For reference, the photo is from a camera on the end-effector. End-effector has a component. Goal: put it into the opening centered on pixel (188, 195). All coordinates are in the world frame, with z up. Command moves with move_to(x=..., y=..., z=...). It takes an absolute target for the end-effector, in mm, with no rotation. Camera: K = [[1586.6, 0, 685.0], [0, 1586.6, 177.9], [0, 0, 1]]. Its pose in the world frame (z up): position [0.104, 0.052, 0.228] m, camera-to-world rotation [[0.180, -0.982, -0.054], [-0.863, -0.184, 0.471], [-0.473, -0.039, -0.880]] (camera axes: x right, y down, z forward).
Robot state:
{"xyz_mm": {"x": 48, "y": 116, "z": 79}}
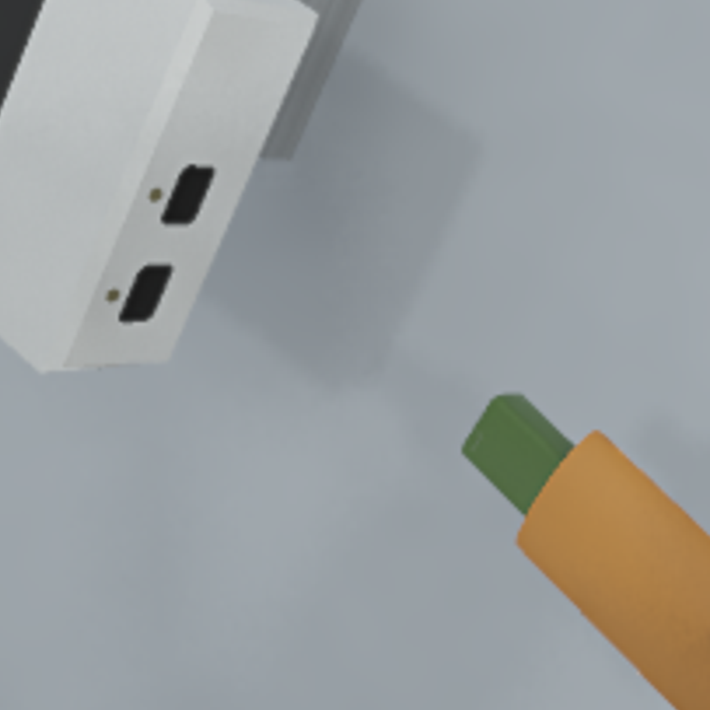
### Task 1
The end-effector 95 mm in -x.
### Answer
move_to(x=-47, y=116, z=79)

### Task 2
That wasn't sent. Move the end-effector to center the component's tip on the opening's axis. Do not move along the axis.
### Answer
move_to(x=42, y=118, z=67)
